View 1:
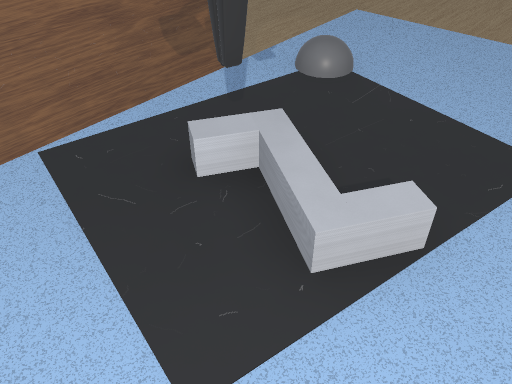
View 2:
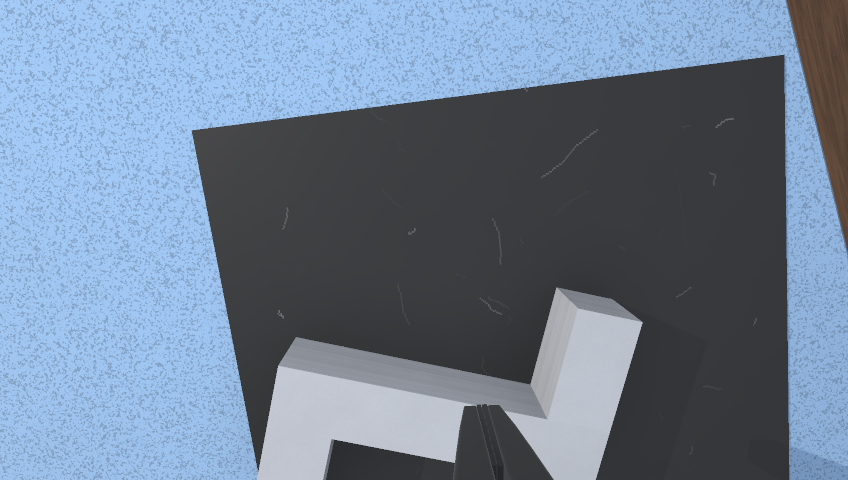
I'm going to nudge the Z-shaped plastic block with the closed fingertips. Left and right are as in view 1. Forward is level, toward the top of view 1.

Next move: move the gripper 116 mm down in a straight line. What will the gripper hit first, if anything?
The table
